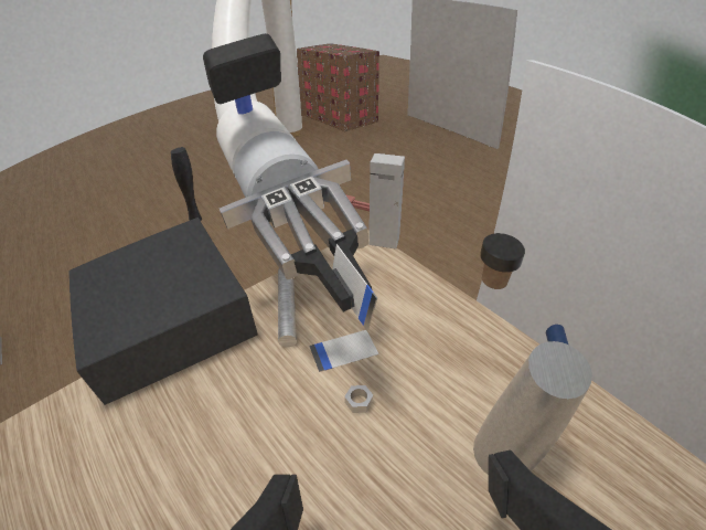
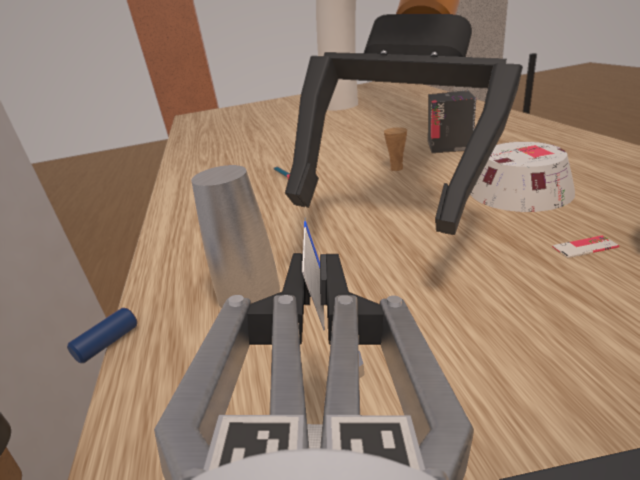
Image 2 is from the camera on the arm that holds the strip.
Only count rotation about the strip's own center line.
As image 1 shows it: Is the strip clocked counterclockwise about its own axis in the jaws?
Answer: no

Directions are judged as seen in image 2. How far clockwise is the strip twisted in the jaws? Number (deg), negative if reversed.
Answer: -17
